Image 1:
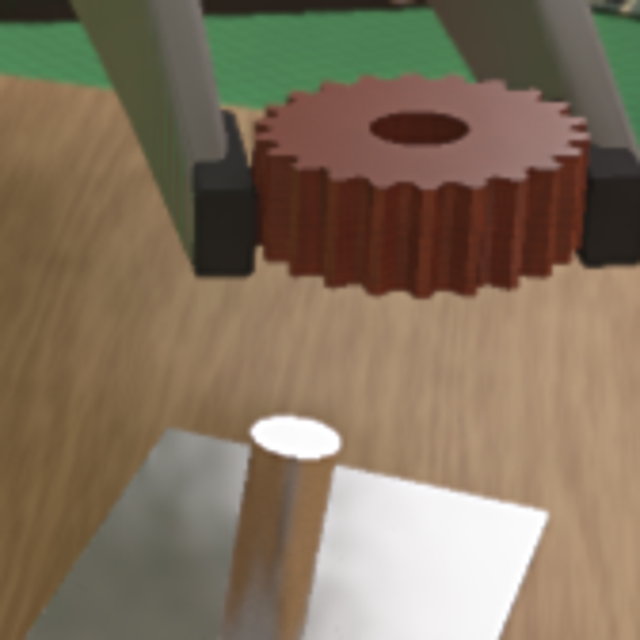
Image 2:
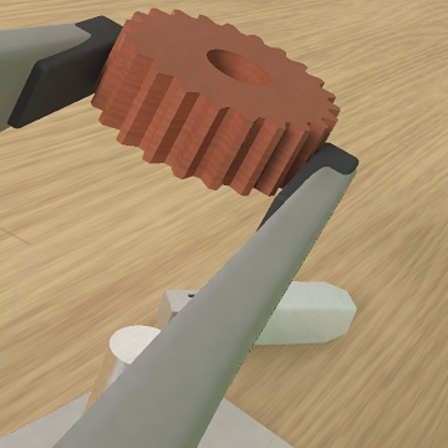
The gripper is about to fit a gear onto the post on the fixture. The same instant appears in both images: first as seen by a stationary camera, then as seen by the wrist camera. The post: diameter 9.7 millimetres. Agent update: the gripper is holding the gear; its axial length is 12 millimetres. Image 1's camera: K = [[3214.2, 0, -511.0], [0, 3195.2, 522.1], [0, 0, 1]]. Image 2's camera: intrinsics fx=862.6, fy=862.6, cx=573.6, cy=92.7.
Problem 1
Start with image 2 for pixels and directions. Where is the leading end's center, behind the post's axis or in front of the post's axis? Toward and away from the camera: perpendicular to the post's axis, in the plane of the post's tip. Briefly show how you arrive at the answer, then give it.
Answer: Image 2: leading end at [205, 131], post at [144, 345]
Image 1: leading end at [412, 235], post at [296, 437]
Let g be the gap along the axis, d the offset away from image 2's camera, and s the offset to the right in image 2
s ≈ -2.5 mm
In image 2 it looks 33.0 mm out along the axis: 0.8 g + 0.61 d + 0.01 s = 33.0
In image 1 it looks 23.4 mm out along the axis: 0.91 g - 0.38 d - 0.18 s = 23.4
Solving: g = 30.9 mm, d = 13.6 mm
=> behind
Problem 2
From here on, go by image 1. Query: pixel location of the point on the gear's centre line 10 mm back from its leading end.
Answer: [418, 147]
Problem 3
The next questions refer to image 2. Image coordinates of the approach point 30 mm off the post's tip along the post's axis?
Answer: [206, 179]
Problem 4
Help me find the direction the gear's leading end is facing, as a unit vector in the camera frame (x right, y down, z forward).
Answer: [-0.52, 0.82, 0.21]
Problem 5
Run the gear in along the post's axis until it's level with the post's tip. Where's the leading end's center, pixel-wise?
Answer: [146, 291]
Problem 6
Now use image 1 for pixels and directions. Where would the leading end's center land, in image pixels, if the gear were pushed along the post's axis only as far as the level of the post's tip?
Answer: [363, 491]
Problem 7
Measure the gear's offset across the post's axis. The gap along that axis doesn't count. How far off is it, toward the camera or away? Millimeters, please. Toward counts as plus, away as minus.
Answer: +11.3 mm
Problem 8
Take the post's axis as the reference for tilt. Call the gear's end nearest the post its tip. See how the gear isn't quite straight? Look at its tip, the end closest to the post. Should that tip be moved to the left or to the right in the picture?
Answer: Left
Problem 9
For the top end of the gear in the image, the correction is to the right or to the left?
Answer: right
